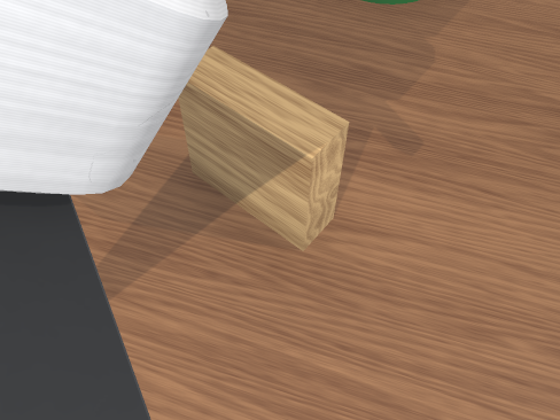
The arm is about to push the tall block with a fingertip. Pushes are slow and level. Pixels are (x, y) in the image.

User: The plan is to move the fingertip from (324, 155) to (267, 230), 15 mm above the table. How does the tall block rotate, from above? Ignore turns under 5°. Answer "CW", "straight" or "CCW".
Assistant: CW
